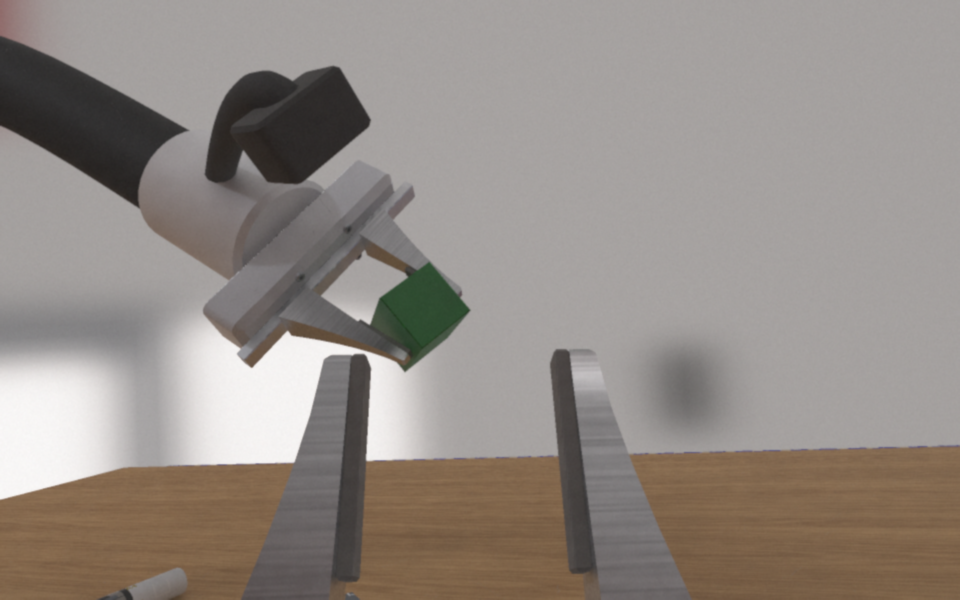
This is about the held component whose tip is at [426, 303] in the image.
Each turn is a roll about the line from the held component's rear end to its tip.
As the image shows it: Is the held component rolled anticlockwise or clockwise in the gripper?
clockwise

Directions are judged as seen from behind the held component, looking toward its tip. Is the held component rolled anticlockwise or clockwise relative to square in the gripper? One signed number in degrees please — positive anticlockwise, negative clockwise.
12

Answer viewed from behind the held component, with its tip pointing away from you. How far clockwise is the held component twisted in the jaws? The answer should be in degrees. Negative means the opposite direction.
-12

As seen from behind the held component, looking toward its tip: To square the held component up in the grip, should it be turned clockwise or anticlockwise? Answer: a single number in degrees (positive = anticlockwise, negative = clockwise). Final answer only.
-12
